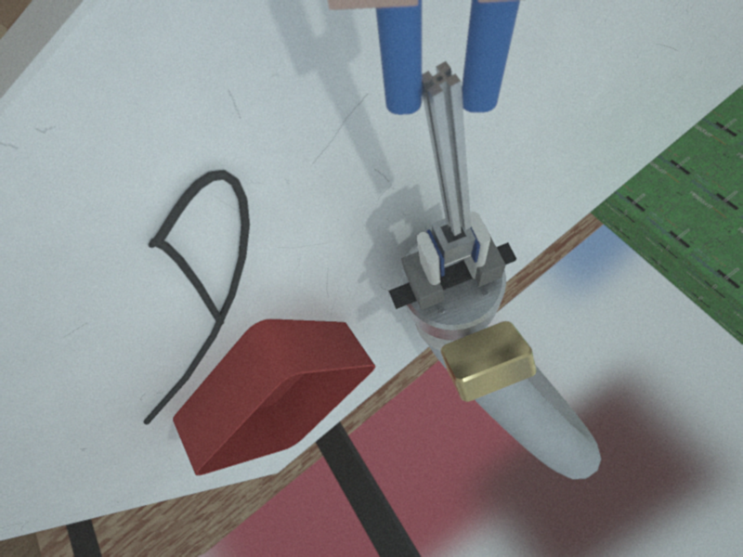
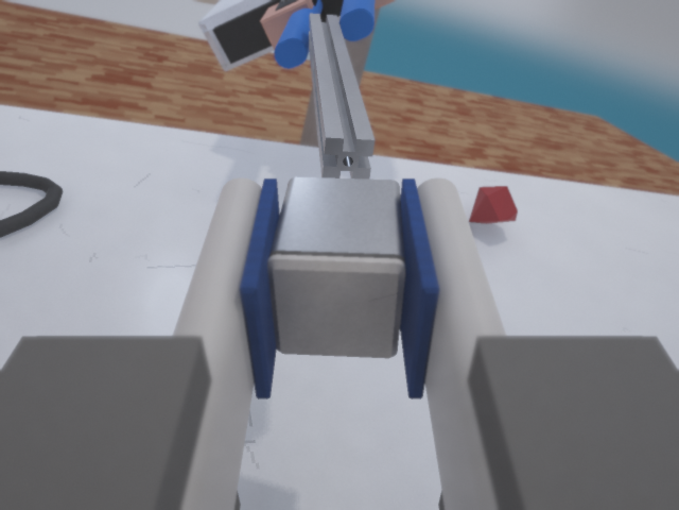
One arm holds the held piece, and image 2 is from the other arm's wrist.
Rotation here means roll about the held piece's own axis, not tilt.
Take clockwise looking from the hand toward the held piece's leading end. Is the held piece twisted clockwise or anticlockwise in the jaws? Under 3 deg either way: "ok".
anticlockwise
